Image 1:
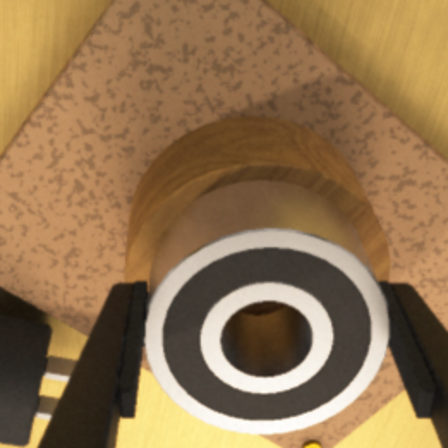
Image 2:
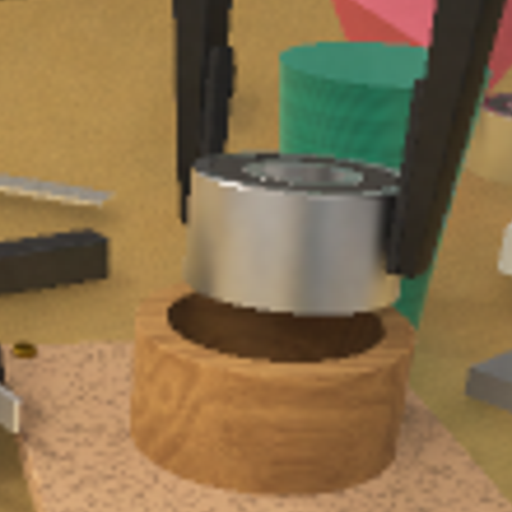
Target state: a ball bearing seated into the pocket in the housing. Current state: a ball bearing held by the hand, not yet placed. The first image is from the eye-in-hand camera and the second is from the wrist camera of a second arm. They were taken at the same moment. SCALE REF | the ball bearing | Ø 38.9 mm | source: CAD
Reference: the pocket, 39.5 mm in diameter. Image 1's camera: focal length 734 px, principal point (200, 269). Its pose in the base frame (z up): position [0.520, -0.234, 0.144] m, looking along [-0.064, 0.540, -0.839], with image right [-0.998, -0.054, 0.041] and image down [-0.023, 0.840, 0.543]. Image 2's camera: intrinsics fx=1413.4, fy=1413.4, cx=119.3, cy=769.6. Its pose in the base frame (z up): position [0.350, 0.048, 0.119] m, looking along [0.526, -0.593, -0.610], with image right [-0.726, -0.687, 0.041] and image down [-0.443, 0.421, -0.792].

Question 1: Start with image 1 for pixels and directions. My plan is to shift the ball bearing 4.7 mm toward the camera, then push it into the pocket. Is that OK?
Not yet. That move goes the wrong way. Tilt the ball bearing's back end 4° away from the camera, pivoting on its leading end. Move the ball bearing 4.7 mm away from the camera. Then slide it straight in.
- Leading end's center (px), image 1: (258, 281)
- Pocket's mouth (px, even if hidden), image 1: (257, 285)
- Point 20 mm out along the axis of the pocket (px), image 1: (270, 352)
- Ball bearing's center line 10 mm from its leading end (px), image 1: (262, 310)
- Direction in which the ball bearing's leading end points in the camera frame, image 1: [0.00, -0.48, 0.88]
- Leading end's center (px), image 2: (290, 284)
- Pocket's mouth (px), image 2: (275, 321)
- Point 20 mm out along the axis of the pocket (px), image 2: (288, 206)
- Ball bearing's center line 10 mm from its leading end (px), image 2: (297, 226)
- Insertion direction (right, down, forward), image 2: [-0.04, 0.79, 0.61]
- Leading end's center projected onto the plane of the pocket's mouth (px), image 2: (287, 313)
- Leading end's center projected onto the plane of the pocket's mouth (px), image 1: (255, 264)
